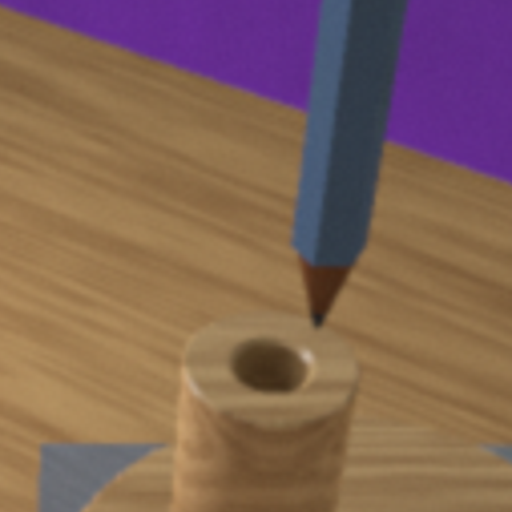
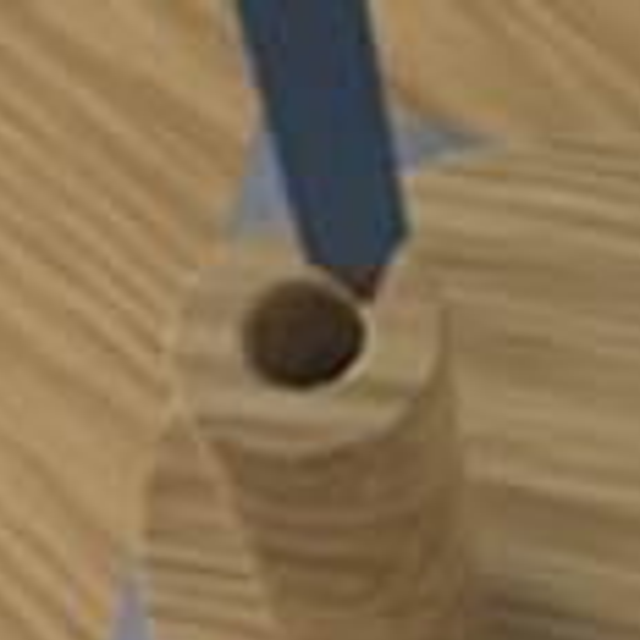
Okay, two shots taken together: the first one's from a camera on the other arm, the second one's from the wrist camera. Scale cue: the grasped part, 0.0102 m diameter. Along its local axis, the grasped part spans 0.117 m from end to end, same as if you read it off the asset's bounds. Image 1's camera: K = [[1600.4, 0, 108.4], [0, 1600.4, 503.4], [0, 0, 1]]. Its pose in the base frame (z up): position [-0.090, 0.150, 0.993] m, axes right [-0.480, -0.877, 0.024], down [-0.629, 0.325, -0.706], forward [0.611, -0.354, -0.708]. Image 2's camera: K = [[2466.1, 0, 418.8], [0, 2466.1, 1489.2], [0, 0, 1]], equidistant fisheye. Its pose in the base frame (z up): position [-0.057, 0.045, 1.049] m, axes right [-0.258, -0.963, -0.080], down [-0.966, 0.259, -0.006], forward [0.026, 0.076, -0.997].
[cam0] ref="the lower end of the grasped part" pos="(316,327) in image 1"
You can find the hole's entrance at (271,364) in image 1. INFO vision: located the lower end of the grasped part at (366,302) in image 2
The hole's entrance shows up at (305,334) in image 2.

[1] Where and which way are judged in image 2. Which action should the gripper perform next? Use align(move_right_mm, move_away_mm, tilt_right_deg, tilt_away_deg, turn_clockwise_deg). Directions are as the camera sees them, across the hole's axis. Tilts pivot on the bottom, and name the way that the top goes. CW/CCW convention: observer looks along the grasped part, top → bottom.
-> align(-5.9, 1.4, 0, 0, 0)
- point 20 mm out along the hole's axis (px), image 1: (286,249)
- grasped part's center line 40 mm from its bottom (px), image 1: (354,70)
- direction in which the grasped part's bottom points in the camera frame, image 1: [-0.02, 0.71, 0.71]
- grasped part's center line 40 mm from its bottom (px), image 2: (311,59)
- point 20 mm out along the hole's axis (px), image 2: (275,228)
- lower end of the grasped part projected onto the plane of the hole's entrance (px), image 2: (372,331)
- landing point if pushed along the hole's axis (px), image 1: (312,359)
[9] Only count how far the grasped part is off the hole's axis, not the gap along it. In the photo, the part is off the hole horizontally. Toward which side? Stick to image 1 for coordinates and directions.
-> The right side
